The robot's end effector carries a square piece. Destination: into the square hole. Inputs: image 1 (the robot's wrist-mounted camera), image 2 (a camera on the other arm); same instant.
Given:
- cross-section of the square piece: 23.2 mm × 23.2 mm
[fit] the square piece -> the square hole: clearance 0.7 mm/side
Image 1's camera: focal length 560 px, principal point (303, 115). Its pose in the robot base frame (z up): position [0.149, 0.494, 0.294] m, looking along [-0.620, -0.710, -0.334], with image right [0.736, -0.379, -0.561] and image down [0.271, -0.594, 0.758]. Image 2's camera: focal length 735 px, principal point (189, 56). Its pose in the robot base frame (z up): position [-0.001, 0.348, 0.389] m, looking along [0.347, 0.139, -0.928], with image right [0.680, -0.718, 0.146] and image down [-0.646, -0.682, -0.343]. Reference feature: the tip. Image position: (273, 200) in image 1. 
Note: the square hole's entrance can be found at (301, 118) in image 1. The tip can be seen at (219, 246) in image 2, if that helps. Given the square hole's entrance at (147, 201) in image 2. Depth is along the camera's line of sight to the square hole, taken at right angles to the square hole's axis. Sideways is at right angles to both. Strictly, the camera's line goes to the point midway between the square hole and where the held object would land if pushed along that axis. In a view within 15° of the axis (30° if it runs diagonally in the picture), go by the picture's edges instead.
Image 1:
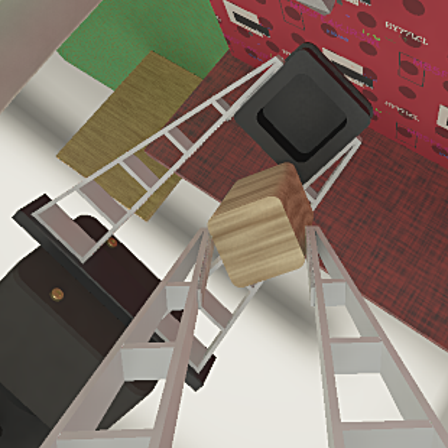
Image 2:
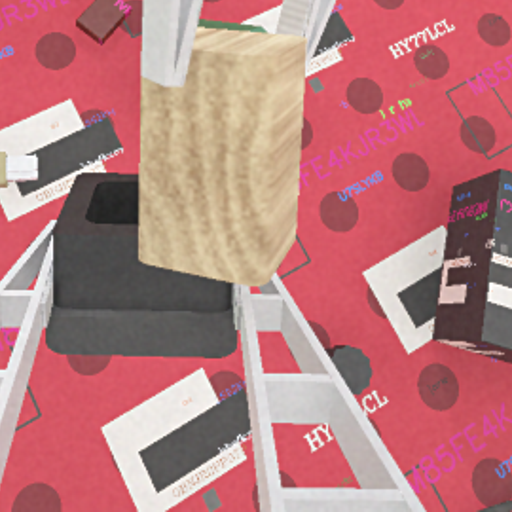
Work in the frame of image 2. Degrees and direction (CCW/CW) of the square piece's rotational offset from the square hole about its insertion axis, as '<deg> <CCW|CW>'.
22 CW

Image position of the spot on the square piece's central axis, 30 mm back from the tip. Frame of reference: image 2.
(225, 82)

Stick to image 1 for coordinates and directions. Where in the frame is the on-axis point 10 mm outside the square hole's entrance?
(298, 124)

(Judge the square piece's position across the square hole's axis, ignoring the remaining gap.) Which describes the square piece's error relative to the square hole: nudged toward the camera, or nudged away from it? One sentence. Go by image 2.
It's nudged toward the camera.

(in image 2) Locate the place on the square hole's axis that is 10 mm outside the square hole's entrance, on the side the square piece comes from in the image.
(148, 157)

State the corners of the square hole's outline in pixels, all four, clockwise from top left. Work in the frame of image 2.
(97, 180), (203, 183), (206, 226), (82, 223)

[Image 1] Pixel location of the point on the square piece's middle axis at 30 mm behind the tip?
(260, 233)

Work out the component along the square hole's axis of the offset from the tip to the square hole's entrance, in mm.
2.7 mm

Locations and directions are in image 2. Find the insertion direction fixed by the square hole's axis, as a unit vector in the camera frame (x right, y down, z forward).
[-0.03, 0.98, 0.18]

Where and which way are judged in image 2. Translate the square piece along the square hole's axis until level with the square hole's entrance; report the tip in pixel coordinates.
(219, 260)

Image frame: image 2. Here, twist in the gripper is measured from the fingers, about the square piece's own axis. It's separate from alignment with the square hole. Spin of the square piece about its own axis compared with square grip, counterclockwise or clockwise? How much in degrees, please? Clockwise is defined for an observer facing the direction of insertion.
Counterclockwise, 22°

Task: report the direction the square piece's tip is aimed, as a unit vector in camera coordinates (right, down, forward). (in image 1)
[0.09, -0.18, 0.98]

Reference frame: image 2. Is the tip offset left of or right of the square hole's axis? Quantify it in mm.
Right, 14.3 mm

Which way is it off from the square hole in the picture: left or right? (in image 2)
Right

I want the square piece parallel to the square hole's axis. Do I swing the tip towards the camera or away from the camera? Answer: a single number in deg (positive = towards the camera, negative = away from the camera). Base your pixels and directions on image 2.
0

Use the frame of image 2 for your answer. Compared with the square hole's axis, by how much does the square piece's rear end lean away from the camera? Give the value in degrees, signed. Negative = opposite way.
0

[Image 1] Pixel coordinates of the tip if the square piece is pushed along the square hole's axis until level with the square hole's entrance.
(275, 198)
